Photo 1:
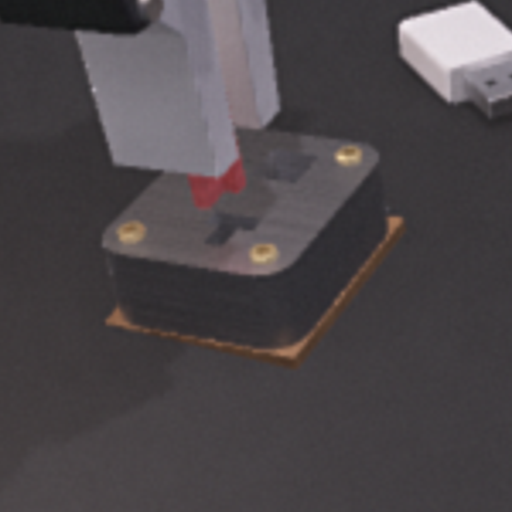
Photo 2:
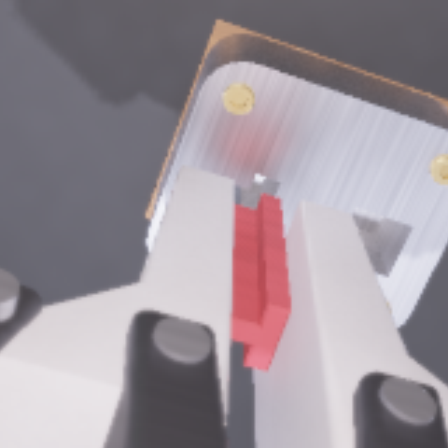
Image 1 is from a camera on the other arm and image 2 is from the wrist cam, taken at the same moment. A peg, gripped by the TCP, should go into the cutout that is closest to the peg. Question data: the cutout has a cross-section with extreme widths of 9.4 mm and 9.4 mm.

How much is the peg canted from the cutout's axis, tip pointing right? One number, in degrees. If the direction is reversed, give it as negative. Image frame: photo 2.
0

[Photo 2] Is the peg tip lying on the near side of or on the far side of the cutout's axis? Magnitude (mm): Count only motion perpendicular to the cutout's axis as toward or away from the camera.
1.0 mm to the near side

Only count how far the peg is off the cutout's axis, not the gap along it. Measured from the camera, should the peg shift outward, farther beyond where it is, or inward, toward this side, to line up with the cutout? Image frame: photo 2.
Outward

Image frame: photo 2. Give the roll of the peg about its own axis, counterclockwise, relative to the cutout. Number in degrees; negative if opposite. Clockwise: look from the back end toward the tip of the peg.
+2

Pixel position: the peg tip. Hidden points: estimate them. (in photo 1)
[214, 196]

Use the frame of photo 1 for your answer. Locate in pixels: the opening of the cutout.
[225, 230]

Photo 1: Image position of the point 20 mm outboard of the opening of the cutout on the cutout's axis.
[204, 128]

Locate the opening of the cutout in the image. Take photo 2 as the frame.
[240, 199]

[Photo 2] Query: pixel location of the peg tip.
[243, 214]

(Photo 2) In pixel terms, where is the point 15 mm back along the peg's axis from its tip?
[243, 270]

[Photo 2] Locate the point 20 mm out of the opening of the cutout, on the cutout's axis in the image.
[239, 272]

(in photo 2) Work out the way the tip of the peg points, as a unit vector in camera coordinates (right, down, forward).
[0.02, -0.32, 0.95]

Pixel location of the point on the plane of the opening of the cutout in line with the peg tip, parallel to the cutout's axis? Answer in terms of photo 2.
[243, 193]

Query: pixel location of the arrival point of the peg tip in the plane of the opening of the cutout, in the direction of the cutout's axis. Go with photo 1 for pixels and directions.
[220, 228]
